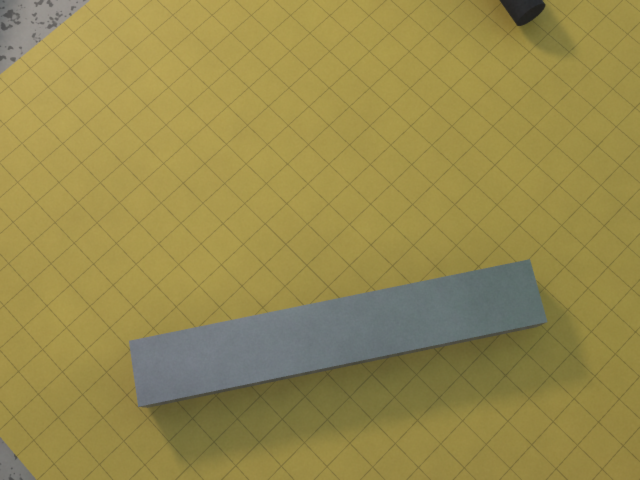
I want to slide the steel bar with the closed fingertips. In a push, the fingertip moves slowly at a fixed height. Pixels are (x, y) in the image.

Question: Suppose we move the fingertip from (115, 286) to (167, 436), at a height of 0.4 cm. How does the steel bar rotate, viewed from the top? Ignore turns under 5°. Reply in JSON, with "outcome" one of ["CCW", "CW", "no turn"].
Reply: {"outcome": "CCW"}
